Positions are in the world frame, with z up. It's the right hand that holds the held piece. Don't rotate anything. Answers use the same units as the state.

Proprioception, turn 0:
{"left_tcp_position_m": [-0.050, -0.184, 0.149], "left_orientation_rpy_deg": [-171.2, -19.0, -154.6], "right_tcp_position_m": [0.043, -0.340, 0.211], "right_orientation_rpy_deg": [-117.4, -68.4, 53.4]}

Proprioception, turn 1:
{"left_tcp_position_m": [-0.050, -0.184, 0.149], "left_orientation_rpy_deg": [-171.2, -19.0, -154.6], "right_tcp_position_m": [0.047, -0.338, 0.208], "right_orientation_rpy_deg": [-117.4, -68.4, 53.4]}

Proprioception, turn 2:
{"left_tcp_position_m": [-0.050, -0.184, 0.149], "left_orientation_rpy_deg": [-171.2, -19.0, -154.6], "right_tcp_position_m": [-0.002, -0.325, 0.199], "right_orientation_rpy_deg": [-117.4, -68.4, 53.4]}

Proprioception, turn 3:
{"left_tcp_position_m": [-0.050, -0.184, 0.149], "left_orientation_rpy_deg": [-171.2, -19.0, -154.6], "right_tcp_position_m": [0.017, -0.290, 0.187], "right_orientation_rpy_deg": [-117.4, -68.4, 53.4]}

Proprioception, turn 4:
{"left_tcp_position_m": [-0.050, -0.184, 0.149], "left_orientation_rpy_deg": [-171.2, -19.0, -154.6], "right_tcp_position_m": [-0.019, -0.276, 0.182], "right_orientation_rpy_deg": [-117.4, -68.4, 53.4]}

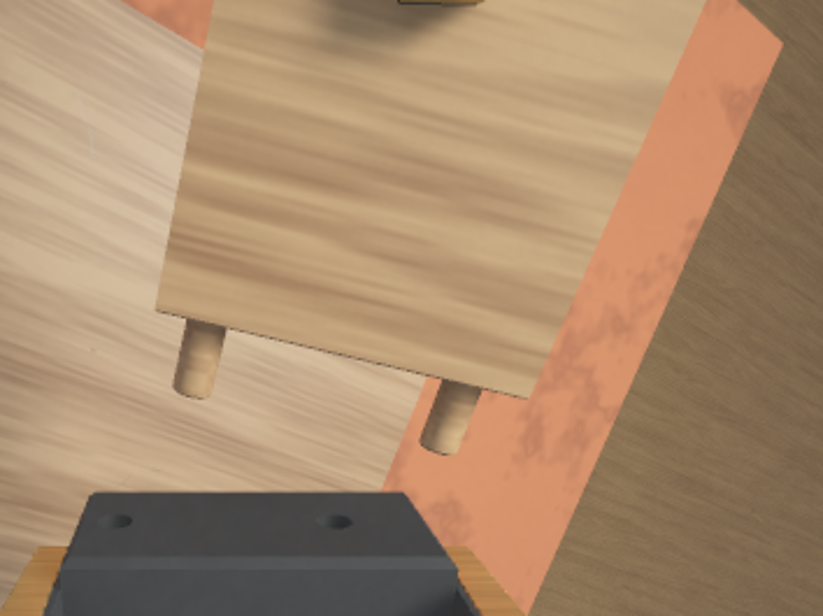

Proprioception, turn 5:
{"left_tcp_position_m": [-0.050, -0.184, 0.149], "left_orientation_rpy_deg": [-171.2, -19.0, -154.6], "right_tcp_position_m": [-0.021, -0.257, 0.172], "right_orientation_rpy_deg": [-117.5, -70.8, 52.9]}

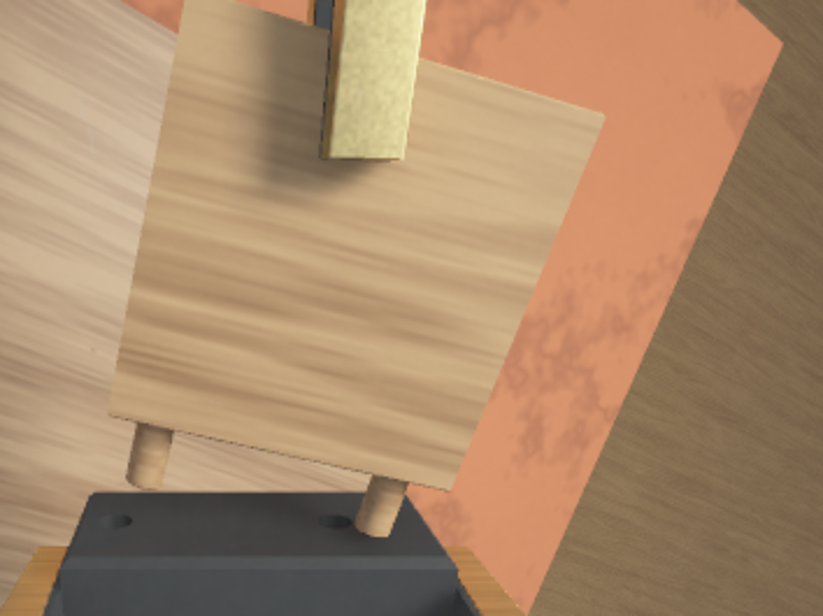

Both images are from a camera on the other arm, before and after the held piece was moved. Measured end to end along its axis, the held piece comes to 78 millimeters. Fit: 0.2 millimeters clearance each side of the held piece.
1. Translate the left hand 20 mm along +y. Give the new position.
[-0.050, -0.164, 0.149]
